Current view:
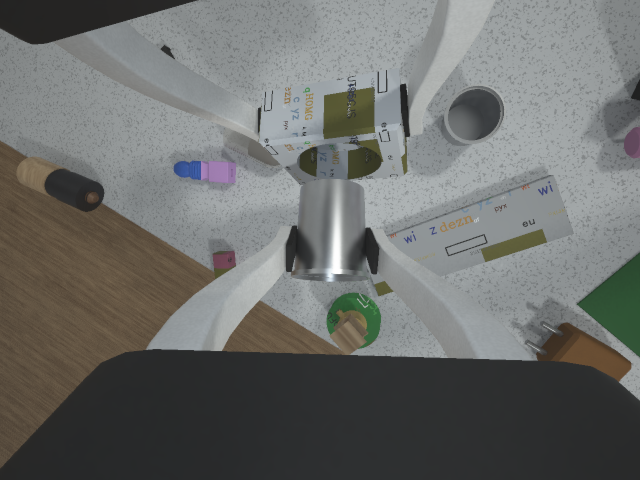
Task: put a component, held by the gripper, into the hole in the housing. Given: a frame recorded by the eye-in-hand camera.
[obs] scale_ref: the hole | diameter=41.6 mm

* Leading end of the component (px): (332, 191)
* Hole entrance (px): (338, 163)
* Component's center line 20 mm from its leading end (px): (331, 229)
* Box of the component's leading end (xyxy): [300, 178, 364, 201]
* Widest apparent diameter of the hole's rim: 85 px
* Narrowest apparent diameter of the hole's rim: 36 px
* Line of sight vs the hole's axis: 65°
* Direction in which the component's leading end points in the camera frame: [0.03, -0.98, 0.21]
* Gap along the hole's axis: 12.5 mm
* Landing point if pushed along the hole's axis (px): (332, 167)
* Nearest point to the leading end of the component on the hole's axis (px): (338, 187)
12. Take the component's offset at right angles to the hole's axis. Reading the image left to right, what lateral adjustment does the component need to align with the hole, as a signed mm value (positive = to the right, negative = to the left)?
+3.1 mm
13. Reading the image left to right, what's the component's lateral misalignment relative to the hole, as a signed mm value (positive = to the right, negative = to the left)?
-3.1 mm
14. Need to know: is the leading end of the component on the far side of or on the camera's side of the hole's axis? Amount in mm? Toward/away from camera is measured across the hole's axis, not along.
4.8 mm to the far side
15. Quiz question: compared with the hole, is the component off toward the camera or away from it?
Away from it
